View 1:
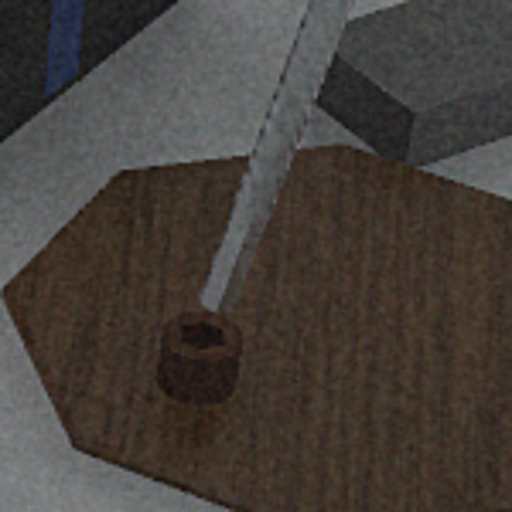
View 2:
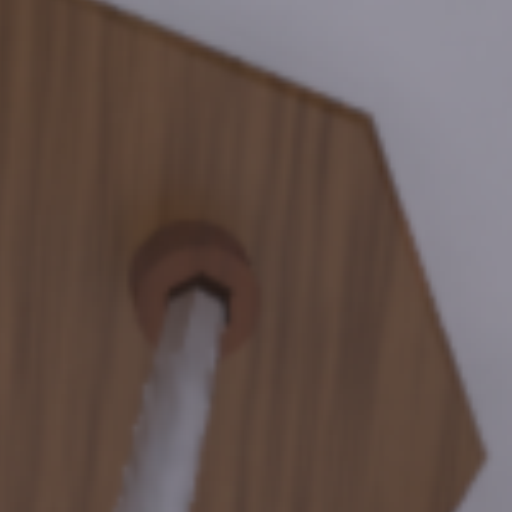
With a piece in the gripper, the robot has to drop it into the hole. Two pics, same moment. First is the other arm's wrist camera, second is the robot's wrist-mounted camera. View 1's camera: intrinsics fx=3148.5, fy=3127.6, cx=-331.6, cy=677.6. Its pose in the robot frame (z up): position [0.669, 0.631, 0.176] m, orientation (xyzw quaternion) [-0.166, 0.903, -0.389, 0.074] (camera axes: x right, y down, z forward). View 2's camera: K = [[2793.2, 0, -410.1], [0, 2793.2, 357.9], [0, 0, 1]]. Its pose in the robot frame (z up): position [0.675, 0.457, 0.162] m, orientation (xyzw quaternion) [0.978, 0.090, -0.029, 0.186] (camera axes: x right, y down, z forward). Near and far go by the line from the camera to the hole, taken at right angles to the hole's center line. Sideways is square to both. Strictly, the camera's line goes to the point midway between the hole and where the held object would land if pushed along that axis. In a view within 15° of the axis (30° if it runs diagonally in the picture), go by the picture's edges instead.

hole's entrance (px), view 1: (202, 335)
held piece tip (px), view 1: (215, 304)
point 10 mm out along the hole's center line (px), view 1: (215, 243)
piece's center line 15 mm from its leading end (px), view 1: (269, 163)
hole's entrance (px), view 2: (198, 305)
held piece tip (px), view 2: (195, 315)
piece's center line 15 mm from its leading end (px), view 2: (172, 418)
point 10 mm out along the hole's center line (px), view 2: (219, 368)
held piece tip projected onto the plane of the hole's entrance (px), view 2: (187, 289)
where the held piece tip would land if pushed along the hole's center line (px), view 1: (210, 343)

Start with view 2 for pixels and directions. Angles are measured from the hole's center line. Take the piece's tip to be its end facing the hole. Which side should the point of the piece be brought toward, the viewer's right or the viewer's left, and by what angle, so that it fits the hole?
The viewer's left, 10°

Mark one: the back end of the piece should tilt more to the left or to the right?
right

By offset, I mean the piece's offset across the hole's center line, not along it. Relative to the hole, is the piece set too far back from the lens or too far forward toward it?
Too far forward toward the lens, 1.1 mm.

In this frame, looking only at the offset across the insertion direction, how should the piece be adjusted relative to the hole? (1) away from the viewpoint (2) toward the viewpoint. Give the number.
1
